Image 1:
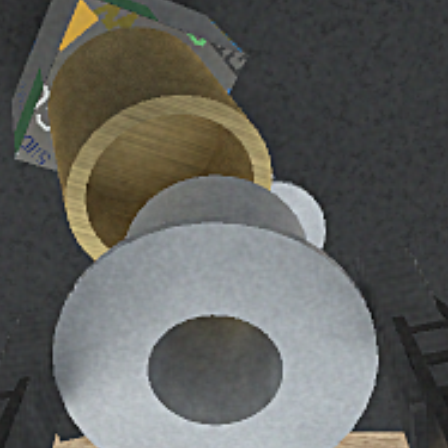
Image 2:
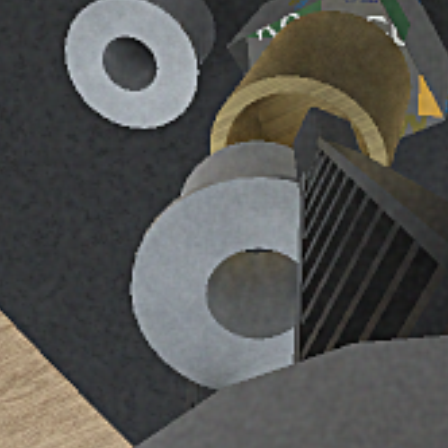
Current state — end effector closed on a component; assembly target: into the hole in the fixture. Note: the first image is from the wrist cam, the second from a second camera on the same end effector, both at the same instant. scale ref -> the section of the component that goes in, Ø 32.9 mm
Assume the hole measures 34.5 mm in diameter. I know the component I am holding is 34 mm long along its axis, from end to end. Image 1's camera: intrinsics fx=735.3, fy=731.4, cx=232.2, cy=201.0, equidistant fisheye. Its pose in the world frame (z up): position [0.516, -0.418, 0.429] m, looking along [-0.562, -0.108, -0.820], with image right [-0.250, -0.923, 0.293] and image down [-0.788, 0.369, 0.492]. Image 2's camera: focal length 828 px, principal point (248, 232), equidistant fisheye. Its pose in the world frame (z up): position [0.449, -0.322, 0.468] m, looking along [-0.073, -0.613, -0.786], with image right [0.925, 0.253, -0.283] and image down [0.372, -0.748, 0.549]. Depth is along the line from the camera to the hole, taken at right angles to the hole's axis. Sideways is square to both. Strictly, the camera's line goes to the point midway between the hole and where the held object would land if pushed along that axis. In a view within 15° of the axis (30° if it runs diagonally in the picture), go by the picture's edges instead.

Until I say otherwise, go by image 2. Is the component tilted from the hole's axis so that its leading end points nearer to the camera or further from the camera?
further
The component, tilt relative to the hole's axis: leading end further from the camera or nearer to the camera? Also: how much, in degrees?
further, 14°
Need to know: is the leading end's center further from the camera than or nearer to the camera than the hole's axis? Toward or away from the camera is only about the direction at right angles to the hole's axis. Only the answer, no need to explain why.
further
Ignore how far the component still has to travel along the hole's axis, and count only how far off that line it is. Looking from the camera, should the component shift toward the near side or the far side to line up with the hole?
Near side
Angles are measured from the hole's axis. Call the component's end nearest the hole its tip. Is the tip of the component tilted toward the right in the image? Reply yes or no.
no
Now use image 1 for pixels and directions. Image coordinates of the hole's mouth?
(171, 194)
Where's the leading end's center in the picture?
(216, 263)
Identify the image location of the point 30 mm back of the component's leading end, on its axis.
(215, 358)
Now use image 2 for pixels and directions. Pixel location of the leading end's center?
(256, 214)
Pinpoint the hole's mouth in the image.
(296, 160)
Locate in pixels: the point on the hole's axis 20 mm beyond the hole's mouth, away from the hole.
(274, 205)
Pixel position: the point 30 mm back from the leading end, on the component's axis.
(258, 285)
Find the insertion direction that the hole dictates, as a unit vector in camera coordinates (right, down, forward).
[0.28, -0.55, 0.79]
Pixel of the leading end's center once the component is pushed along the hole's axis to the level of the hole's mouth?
(283, 163)
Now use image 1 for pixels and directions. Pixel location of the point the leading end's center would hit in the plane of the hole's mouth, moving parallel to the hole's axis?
(185, 200)
